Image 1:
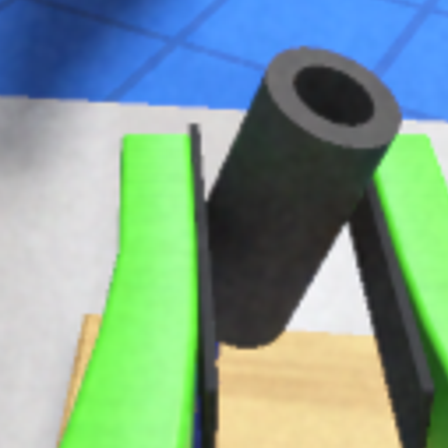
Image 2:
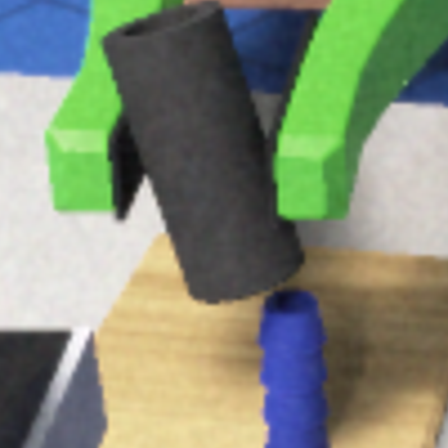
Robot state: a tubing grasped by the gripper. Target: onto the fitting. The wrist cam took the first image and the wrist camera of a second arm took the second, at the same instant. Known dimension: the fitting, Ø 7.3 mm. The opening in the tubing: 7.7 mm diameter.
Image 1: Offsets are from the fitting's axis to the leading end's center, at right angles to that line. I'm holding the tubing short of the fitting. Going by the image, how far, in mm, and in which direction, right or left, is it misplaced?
4 mm, right
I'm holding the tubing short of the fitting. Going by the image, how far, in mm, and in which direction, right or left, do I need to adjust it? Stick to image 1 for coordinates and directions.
4 mm, left
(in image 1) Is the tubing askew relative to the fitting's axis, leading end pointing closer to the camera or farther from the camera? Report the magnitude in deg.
7° farther
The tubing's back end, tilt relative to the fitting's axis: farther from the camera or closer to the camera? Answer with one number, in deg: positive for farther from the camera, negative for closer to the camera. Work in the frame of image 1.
-7
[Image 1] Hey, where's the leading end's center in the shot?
[230, 296]
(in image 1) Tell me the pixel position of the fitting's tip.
[187, 315]
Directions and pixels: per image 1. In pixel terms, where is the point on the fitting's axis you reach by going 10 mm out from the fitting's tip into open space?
[188, 240]
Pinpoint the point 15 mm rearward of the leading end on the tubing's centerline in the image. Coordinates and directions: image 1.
[280, 198]
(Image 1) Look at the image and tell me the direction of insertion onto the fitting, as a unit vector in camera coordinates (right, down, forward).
[0.00, 0.90, 0.45]
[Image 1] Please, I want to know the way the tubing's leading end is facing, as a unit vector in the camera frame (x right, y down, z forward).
[-0.28, 0.79, 0.55]
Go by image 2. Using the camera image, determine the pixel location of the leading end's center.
[248, 277]
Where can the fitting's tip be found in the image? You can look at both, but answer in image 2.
[290, 302]
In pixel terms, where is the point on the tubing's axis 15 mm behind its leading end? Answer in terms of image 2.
[203, 147]
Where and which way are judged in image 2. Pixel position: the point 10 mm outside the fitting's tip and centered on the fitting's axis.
[286, 220]
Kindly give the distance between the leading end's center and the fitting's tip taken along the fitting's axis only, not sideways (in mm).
3
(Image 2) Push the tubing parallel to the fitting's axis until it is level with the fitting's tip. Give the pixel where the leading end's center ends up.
[249, 300]
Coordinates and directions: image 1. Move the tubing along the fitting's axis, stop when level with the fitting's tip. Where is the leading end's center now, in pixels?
[229, 316]
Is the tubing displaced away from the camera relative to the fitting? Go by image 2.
Yes
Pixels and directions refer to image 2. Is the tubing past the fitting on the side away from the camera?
Yes
